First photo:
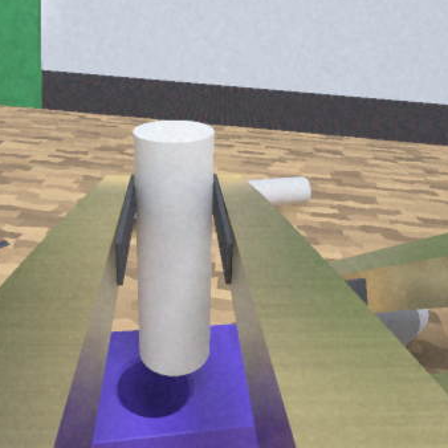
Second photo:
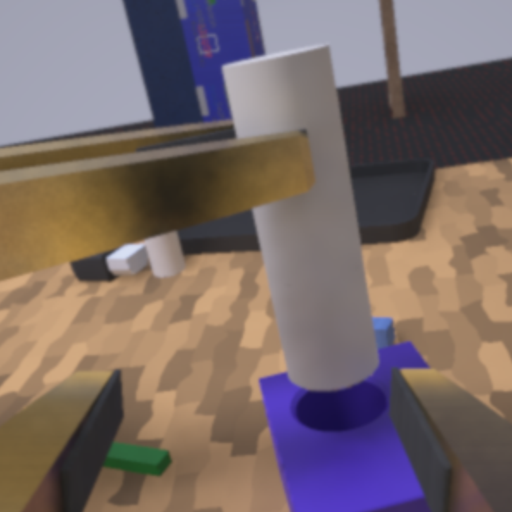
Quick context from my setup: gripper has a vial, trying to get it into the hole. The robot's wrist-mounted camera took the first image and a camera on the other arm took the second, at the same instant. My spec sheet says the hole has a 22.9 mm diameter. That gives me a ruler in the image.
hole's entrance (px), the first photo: (153, 383)
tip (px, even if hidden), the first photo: (174, 351)
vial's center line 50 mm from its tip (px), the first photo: (174, 201)
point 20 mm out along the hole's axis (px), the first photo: (157, 329)
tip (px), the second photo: (333, 369)
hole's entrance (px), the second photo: (339, 400)
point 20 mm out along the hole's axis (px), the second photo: (327, 330)
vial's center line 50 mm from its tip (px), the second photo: (294, 158)
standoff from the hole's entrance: 13 mm
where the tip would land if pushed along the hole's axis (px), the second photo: (341, 413)
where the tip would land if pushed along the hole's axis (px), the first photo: (171, 384)

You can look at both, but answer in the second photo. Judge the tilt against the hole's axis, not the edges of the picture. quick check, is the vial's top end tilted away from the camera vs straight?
yes

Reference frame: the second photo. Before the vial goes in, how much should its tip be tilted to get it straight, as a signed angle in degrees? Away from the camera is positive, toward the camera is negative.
+4.0°

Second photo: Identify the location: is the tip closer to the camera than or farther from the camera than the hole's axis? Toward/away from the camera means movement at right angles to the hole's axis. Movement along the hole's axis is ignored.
closer

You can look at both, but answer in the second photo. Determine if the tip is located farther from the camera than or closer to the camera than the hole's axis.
closer

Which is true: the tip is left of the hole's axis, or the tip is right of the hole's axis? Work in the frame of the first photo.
right

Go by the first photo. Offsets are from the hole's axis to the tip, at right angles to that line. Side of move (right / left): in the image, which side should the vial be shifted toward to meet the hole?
Left
